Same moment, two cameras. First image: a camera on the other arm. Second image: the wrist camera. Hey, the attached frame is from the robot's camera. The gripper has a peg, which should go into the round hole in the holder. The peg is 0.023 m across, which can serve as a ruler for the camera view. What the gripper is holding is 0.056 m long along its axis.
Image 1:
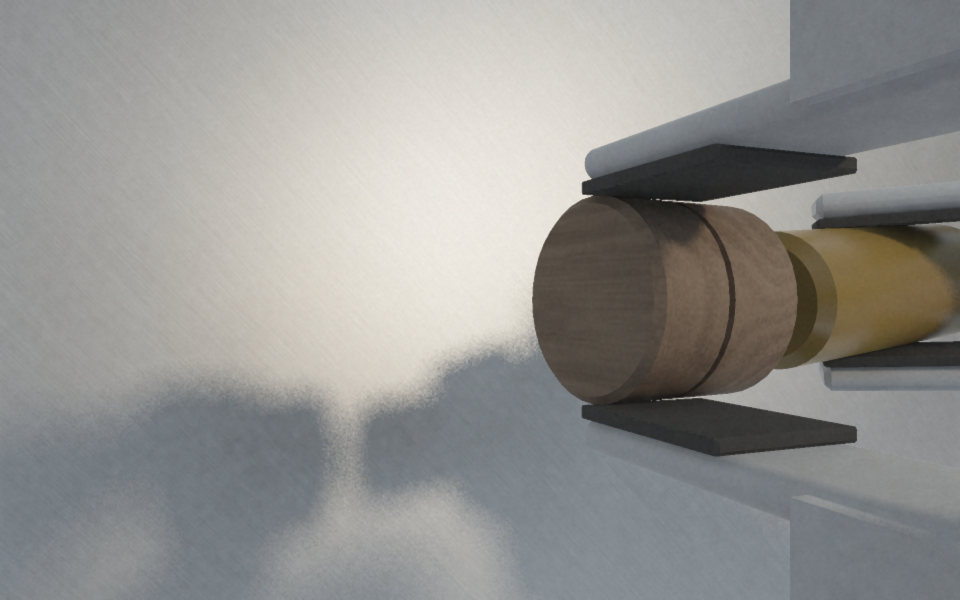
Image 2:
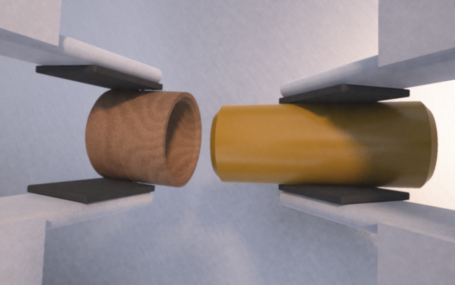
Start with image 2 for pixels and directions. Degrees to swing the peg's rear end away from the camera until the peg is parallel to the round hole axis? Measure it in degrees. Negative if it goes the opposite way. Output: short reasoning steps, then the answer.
If it were straight, the peg would be seen about 72° from end-on
It's seen about 75° from end-on
Its rear end leans 75 - 72 = 3° farther from the camera, so its tip points closer to the camera
So: -3
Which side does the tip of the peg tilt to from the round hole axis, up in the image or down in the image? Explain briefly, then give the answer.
Tip at (218, 143)
50 mm back along its center line: (399, 144)
If it were straight, that would be at (400, 159)
The difference has a component of 14.9 px up in the image
At about 3.8 px/mm, that's 14.9 / 3.8 = 3.9 mm
Its rear end leans asin(3.9 / 50) = 4° that way, so its tip points down in the image
So: down
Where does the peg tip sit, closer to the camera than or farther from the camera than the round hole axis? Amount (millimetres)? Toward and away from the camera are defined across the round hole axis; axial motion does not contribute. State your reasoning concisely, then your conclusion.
Image 2: tip at (218, 143), round hole at (184, 139)
Image 1: tip at (764, 301), round hole at (716, 299)
Let g be the gap along the axis, d the offset away from image 2's camera, and s the offset downward in image 2
s ≈ 0.2 mm
In image 2 it looks 10.2 mm out along the axis: 0.92 g + 0.4 d = 10.2
In image 1 it looks 7.5 mm out along the axis: 0.67 g - 0.74 d + 0.02 s = 7.5
Solving: g = 11.1 mm, d = -0.1 mm
So: 0.1 mm closer
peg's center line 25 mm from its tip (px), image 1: (850, 290)
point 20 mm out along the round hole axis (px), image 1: (799, 299)
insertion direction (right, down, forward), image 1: [-0.87, 0.00, -0.50]
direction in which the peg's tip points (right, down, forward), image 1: [-0.84, 0.08, -0.54]
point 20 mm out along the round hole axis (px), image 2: (247, 145)
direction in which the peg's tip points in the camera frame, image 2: [-0.97, 0.00, 0.23]
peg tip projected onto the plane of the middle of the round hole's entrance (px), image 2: (184, 140)
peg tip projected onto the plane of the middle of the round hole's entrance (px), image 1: (716, 301)
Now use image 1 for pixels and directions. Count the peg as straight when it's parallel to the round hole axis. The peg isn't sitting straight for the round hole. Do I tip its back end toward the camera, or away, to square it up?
Toward
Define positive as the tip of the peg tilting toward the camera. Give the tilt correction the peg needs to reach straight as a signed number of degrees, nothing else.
-3
